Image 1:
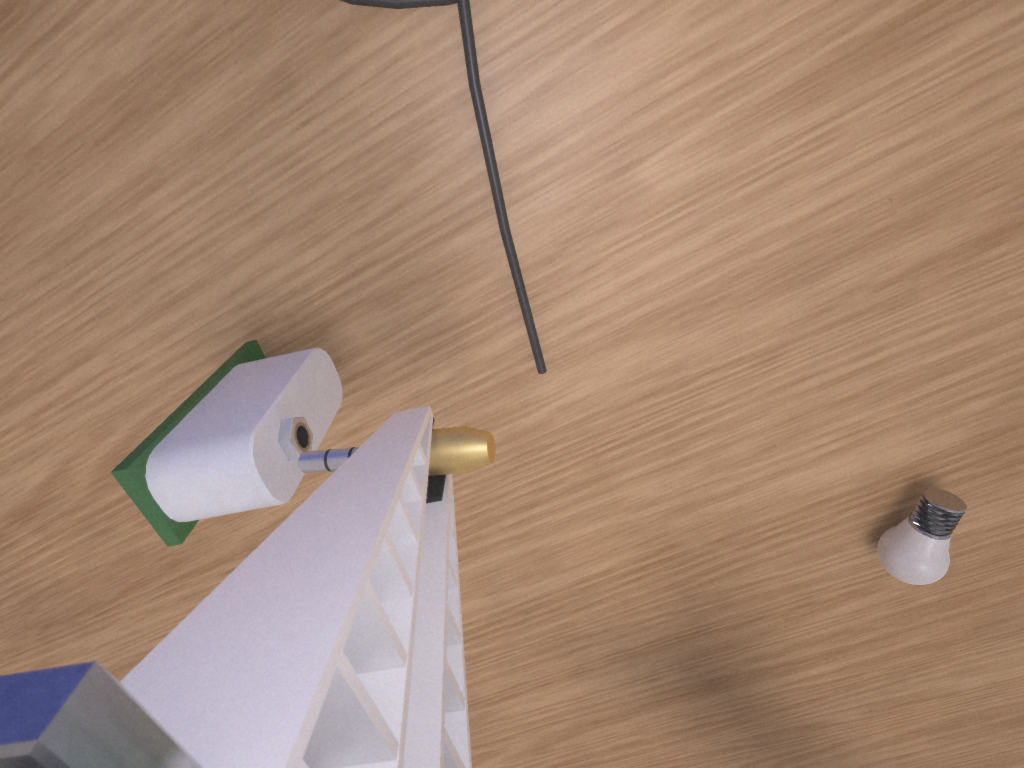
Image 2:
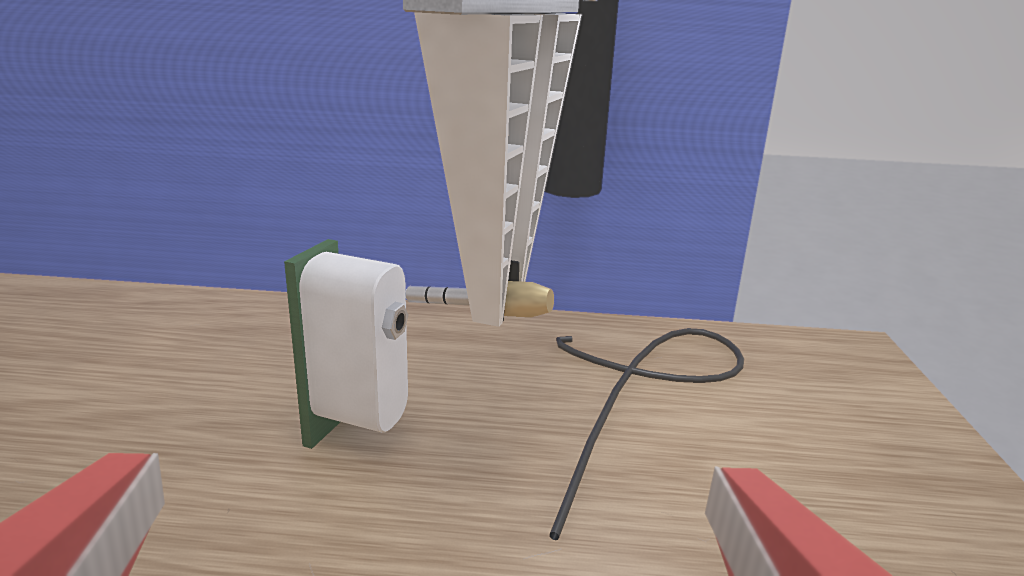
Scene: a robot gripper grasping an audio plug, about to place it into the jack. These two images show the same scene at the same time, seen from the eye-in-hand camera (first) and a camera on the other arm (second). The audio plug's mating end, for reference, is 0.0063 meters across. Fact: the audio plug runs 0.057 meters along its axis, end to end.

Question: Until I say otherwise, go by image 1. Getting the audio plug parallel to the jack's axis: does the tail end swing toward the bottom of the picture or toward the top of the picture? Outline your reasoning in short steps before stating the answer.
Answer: Tip at [302, 462]
50 mm back along its center line: [465, 449]
If it were straight, that would be at [468, 430]
The difference has a component of 17.0 px toward the bottom of the picture
At about 3.64 px/mm, that's 17.0 / 3.64 = 4.7 mm
Its tail end leans asin(4.7 / 50) = 5° that way, so its tip points toward the top of the picture
Final answer: up

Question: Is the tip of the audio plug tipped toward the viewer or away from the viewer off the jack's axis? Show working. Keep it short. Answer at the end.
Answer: If it were straight, the audio plug would be seen about 61° from end-on
It's seen about 55° from end-on
Its tail end leans 61 - 55 = 6° toward the viewer, so its tip points away from the viewer
Final answer: away

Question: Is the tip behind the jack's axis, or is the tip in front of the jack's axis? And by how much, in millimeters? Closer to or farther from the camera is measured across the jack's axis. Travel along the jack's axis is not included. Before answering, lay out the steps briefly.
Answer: Image 1: tip at [302, 462], jack at [302, 436]
Image 2: tip at [408, 293], jack at [400, 321]
Let g be the gap along the axis, d the offset away from image 1's camera, and s the offset downward in image 1
s ≈ 7.6 mm
In image 1 it looks -1.3 mm out along the axis: 0.88 g + 0.47 d - 0.01 s = -1.3
In image 2 it looks -10.9 mm across the axis (down is positive): 1.0 d - 0.03 s = -10.9
Solving: g = 4.3 mm, d = -10.7 mm
Final answer: in front, 10.7 mm
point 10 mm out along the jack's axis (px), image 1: [332, 430]
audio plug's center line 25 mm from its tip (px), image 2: [467, 296]
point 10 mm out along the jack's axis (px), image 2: [423, 326]
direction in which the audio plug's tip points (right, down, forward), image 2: [-0.92, -0.04, 0.38]
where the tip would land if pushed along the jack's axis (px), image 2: [397, 292]
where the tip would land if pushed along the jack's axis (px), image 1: [288, 465]
